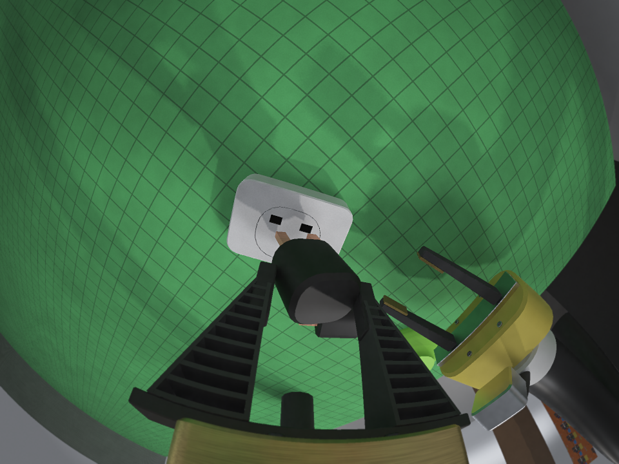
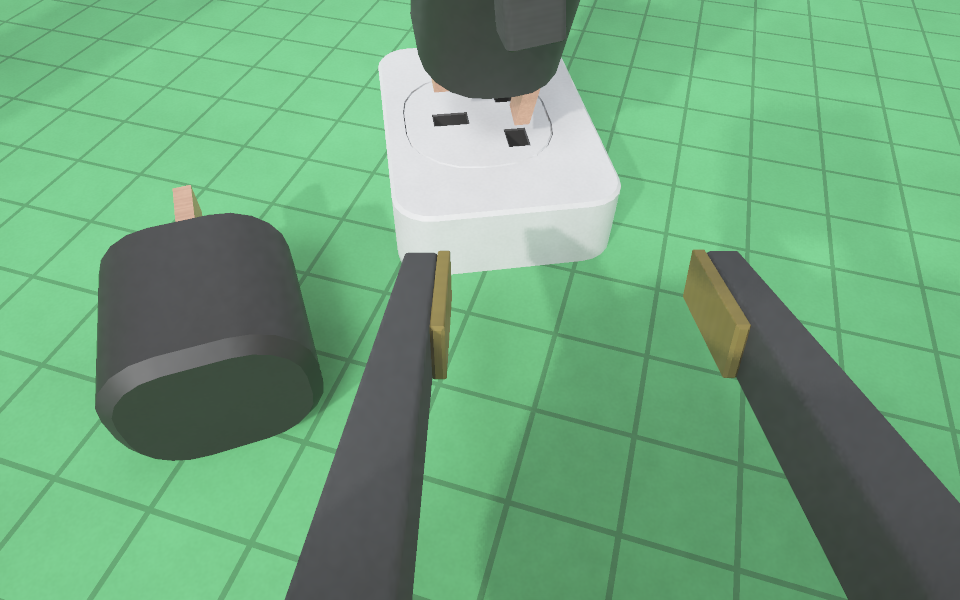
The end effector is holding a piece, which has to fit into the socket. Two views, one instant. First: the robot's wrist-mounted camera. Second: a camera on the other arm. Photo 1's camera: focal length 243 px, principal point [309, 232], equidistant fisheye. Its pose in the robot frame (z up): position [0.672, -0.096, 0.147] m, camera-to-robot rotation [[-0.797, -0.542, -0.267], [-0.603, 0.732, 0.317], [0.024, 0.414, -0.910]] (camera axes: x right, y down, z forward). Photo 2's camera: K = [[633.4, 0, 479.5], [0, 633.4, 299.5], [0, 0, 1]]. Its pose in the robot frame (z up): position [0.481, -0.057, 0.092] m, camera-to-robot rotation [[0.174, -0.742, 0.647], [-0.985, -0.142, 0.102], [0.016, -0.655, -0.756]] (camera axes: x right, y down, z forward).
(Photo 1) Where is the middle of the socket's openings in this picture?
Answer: [287, 235]
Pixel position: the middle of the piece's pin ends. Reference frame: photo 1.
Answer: [292, 247]
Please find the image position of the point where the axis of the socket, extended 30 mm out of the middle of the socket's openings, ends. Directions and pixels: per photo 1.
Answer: [284, 257]
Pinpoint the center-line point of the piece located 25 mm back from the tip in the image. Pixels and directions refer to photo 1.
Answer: [305, 268]
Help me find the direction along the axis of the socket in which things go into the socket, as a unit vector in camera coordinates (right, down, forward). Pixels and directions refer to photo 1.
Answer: [-0.02, -0.41, 0.91]
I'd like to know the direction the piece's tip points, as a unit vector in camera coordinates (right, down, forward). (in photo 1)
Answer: [-0.37, -0.44, 0.82]
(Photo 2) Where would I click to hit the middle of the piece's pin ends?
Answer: [475, 84]
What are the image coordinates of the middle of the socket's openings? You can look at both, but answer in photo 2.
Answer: [476, 117]
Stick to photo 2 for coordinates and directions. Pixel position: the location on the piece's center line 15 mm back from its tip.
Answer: [482, 42]
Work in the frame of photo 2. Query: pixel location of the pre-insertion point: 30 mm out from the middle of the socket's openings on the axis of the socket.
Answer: [478, 12]
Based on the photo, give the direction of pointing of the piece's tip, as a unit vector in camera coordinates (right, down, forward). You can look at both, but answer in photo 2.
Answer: [-0.12, 0.36, 0.93]
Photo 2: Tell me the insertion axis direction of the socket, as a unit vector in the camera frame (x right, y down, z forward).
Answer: [-0.02, 0.65, 0.76]
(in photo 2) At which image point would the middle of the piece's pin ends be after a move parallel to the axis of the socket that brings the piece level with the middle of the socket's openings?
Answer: [475, 127]
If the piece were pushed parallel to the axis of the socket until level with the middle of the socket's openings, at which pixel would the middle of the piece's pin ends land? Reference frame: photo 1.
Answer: [293, 239]
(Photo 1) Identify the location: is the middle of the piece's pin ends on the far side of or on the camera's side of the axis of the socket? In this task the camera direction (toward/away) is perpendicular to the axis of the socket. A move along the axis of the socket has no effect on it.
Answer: Far side
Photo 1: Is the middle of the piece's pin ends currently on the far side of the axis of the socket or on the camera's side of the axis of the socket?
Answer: Far side
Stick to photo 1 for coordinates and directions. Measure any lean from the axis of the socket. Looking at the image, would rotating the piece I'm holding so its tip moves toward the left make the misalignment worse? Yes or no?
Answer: Yes
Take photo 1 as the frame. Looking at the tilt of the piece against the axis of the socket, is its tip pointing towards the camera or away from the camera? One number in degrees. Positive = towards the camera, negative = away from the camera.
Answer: 1
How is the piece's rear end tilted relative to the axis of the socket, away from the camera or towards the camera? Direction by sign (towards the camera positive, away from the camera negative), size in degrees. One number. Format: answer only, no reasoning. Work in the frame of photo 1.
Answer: -1
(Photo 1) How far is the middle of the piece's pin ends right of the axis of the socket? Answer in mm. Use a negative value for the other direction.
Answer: 4.5
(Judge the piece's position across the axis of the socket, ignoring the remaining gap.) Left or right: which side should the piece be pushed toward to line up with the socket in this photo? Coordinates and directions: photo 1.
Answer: left
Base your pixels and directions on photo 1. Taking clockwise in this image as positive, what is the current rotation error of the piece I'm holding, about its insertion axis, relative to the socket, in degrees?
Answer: -3°
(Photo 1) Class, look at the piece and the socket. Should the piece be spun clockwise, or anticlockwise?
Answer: clockwise
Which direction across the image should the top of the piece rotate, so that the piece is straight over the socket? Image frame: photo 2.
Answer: Left
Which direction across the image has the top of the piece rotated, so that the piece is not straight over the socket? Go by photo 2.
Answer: Right
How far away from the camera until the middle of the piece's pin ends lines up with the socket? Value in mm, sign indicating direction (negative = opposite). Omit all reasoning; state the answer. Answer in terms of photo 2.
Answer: 5.0
